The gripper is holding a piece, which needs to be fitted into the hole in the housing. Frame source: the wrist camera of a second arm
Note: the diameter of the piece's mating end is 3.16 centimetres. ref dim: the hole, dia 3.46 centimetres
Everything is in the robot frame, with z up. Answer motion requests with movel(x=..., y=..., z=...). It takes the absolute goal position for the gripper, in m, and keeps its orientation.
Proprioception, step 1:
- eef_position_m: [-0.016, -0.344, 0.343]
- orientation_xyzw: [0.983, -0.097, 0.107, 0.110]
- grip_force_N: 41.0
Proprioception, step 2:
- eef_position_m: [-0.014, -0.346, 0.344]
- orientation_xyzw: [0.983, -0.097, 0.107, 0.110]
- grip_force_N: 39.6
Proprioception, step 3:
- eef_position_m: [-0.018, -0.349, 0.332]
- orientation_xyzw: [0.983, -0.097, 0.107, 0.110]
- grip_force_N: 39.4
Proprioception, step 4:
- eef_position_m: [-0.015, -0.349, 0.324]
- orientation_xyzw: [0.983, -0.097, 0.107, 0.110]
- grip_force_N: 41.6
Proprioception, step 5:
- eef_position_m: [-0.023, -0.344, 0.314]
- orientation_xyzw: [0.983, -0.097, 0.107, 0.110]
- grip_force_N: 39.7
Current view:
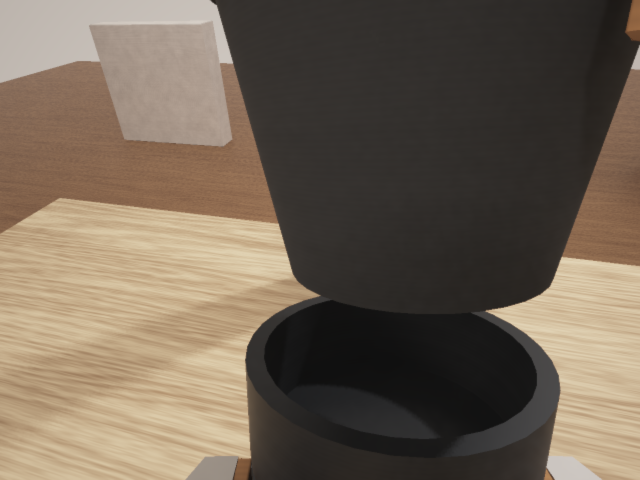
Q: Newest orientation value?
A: [0.983, -0.097, 0.107, 0.110]
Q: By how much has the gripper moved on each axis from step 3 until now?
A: [-0.005, 0.005, -0.018]
